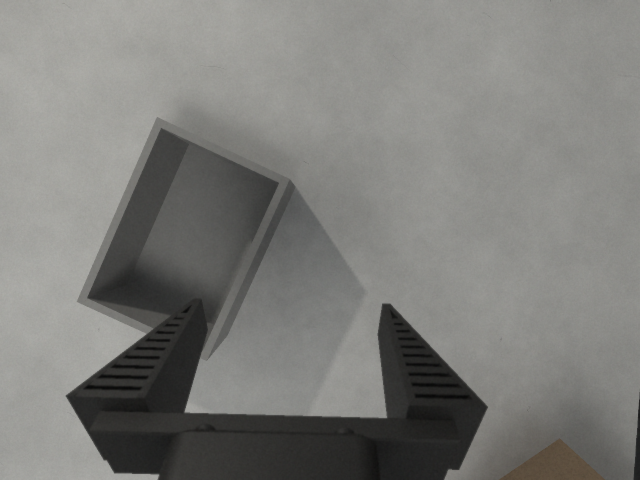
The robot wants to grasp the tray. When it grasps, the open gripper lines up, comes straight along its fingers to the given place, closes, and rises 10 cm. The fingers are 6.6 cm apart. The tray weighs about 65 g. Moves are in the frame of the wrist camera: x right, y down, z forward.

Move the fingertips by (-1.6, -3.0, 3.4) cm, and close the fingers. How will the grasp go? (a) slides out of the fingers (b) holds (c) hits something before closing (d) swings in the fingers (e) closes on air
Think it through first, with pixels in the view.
Open fingertips: (193, 236) and (333, 240)
Their height above the table: 5.1 cm
Way in: clear.
Between the pads: nothing. They close 0.8 cm short of it.
Answer: e

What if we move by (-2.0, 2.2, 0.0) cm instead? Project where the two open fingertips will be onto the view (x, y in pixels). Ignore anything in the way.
(152, 372) and (327, 377)

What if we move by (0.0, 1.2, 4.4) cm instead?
(232, 321) and (365, 325)

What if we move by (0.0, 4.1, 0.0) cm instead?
(204, 422) and (379, 427)

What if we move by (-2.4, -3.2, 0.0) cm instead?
(141, 230) and (315, 234)

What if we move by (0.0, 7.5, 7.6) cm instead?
(245, 415) and (358, 418)

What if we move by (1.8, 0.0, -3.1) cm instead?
(231, 336) and (458, 342)

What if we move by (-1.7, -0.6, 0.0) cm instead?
(158, 299) and (333, 303)

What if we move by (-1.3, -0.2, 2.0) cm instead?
(188, 301) and (341, 305)
